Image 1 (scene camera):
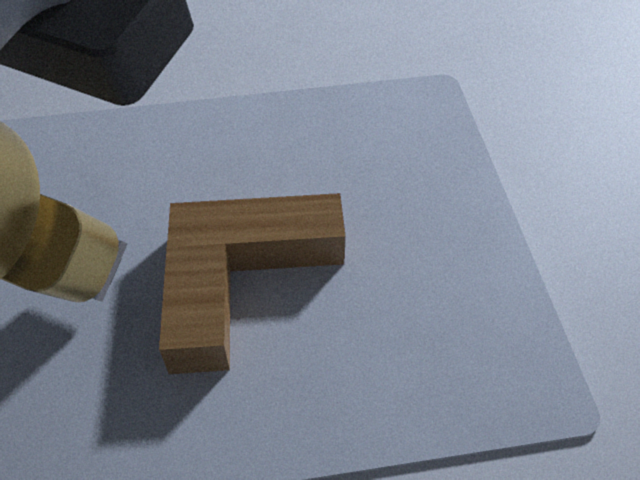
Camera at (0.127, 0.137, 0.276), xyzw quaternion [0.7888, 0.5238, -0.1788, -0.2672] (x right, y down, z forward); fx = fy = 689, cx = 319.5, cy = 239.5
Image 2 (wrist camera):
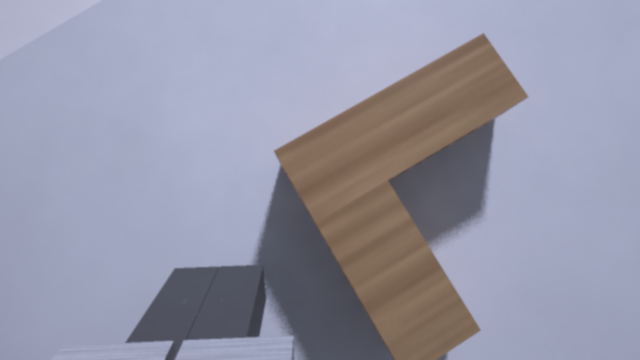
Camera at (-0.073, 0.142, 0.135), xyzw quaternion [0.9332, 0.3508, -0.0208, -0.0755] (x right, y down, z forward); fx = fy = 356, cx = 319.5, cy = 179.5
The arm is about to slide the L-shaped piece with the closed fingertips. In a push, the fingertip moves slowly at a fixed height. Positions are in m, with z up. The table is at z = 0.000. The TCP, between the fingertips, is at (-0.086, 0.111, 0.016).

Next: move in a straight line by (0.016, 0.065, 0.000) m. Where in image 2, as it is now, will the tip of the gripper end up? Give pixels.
(389, 164)

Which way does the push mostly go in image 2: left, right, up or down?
right

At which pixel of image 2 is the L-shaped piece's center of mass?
(393, 185)

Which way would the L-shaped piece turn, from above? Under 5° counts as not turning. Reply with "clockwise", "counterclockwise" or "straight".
clockwise
